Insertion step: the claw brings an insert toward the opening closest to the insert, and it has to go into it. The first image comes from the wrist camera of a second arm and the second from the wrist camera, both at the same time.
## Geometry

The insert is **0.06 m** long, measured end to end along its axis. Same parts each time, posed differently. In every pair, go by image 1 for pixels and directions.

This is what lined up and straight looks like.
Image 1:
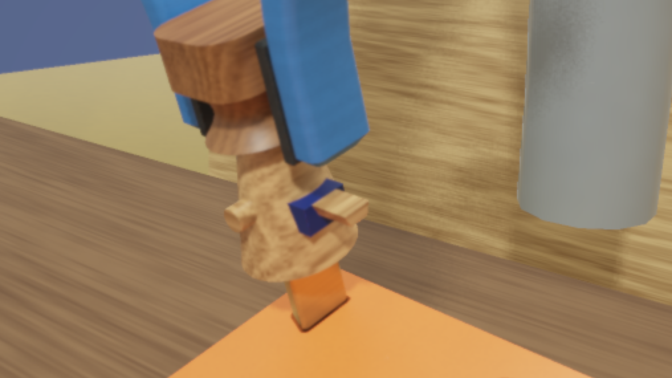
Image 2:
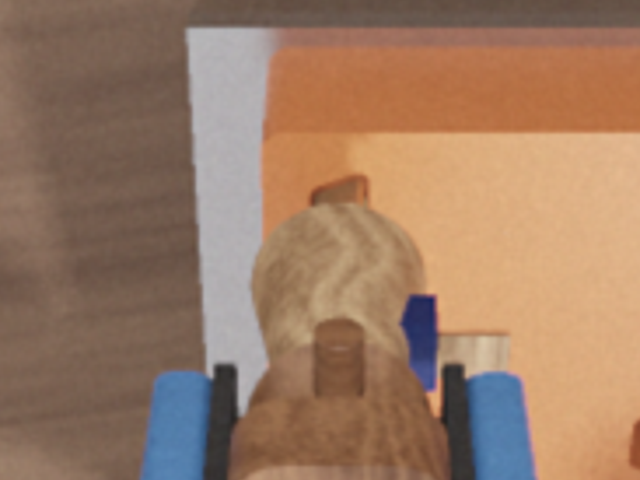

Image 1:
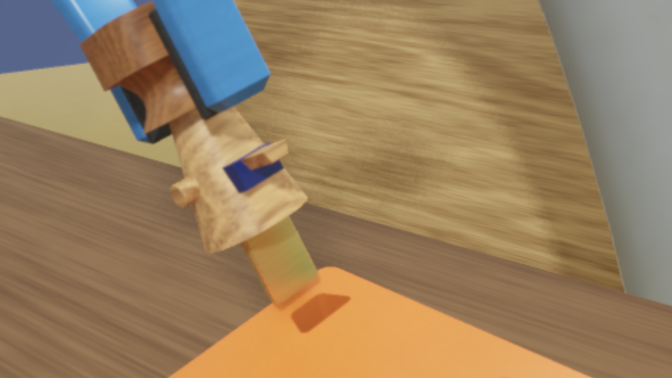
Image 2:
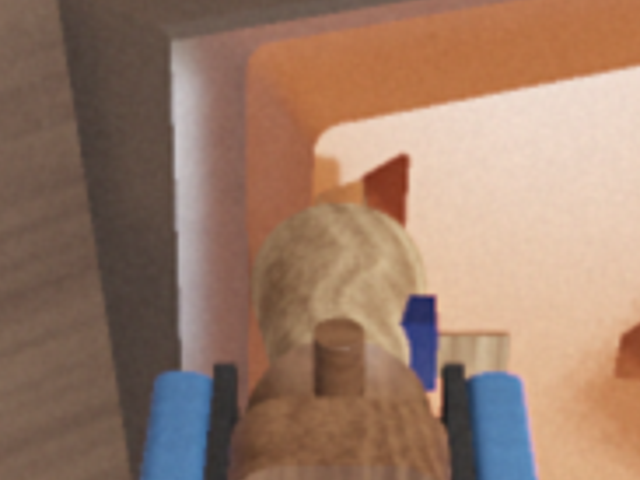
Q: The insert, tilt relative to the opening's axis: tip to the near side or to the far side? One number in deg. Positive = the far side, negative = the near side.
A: -20
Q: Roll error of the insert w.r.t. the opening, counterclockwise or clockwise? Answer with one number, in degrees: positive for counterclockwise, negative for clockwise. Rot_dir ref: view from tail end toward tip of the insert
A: 2
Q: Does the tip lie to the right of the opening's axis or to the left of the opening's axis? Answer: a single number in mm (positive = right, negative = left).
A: -4
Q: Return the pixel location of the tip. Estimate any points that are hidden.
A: (291, 291)
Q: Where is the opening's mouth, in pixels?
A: (316, 309)
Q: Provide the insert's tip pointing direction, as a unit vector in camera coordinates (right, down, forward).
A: [0.46, 0.88, 0.12]
